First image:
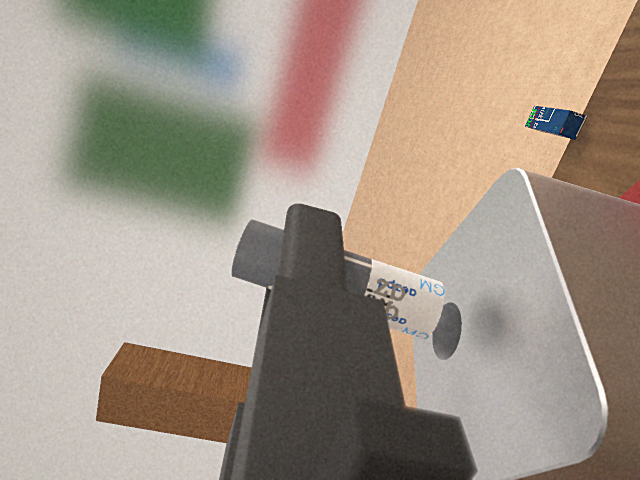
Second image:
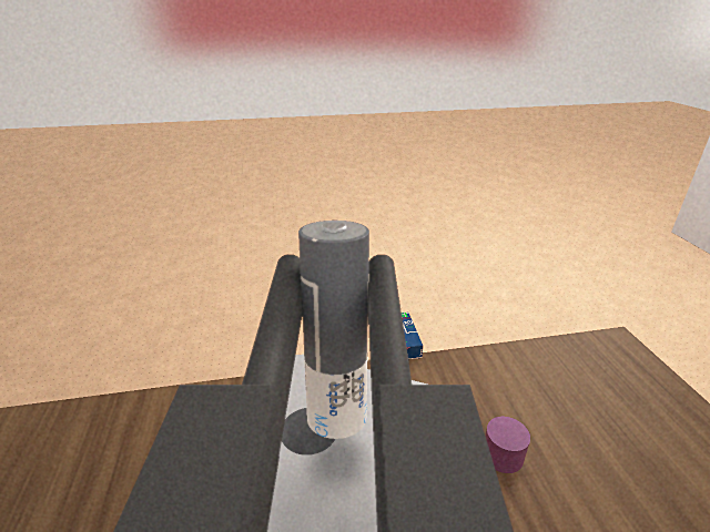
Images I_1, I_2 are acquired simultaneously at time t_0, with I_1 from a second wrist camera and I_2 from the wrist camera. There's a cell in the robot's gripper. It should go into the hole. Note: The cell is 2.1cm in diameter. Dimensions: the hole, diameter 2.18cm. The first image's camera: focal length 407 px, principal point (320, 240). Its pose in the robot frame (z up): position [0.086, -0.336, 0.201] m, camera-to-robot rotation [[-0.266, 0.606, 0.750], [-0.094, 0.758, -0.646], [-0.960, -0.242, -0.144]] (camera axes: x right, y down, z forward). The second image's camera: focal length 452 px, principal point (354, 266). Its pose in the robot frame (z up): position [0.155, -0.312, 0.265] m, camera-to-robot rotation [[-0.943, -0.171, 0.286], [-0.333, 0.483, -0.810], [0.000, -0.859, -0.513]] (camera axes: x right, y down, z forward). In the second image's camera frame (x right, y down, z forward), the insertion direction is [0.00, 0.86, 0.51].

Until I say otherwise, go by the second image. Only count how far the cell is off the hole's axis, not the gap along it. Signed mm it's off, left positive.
-10 mm

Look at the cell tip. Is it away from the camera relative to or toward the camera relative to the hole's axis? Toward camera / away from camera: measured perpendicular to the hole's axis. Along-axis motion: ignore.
toward

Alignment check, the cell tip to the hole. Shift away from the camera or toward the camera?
away

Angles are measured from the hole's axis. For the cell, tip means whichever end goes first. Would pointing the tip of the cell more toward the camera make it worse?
Yes

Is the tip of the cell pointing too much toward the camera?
Yes

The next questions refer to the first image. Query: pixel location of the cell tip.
(431, 310)

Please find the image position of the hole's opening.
(446, 330)

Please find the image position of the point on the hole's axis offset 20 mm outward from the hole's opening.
(396, 319)

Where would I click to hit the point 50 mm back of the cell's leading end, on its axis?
(296, 265)

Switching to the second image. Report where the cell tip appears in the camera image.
(336, 417)

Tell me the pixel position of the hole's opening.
(309, 429)

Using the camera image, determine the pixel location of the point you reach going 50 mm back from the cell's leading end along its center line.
(335, 290)

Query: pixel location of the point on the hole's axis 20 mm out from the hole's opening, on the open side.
(306, 391)

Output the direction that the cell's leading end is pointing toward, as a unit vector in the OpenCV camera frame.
[0.00, 0.92, 0.38]

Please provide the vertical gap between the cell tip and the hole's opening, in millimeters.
12 mm

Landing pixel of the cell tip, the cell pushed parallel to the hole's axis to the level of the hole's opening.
(337, 440)

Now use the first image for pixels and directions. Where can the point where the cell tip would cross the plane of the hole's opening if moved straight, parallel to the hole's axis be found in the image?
(462, 317)

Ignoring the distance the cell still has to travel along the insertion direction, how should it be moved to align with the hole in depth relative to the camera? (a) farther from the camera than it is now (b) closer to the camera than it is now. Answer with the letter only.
a

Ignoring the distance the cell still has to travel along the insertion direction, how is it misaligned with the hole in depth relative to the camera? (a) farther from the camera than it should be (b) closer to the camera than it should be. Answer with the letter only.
b
